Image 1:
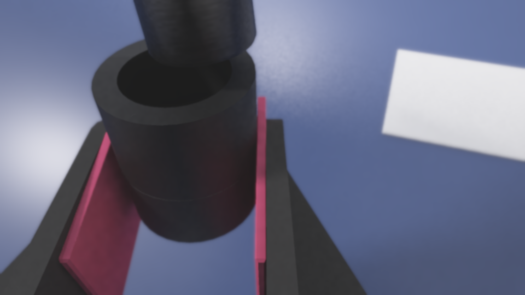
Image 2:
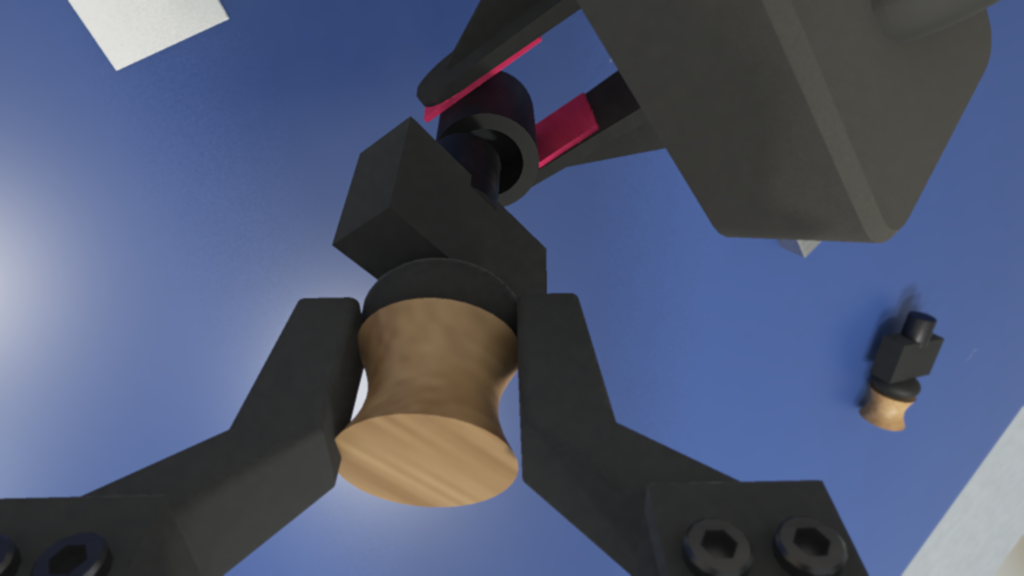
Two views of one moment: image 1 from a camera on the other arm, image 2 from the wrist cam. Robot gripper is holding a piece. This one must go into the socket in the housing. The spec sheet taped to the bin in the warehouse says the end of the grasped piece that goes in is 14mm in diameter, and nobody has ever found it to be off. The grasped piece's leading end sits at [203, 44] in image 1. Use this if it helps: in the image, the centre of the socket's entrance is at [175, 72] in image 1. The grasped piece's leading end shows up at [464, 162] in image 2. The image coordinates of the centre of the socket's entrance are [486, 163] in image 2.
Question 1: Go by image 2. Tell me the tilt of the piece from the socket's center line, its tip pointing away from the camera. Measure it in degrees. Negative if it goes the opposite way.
-10

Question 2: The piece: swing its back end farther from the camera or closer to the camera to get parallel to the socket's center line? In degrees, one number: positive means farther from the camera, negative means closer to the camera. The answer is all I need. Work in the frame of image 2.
-10

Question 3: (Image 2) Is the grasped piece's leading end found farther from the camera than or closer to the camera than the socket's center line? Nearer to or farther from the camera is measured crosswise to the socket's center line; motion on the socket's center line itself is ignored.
closer

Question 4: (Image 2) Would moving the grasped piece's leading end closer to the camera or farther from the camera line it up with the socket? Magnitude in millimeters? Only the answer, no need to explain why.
farther, 1.4 mm

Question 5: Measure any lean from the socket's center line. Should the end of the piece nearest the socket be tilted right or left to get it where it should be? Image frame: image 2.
left

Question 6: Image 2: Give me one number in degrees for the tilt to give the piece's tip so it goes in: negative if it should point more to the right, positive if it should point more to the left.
+2°
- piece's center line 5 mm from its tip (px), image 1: [195, 5]
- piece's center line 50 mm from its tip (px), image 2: [436, 374]
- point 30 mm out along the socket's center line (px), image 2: [483, 249]
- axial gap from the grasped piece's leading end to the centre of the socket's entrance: 2.6 mm
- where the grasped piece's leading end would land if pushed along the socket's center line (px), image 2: [464, 156]
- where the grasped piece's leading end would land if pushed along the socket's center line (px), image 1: [206, 61]

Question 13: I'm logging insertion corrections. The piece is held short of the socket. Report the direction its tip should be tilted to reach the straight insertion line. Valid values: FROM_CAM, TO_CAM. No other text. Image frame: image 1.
FROM_CAM

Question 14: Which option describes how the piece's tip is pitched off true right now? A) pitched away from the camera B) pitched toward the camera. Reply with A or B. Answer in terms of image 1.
B

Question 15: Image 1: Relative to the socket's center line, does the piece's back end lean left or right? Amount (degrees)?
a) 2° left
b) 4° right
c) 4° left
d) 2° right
c

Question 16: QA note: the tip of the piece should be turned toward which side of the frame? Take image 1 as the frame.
Left

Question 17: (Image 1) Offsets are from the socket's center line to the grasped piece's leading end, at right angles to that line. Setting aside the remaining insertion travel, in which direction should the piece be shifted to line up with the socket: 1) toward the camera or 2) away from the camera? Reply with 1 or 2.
1

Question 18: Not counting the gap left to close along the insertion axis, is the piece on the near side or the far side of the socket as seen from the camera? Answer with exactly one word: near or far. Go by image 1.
far
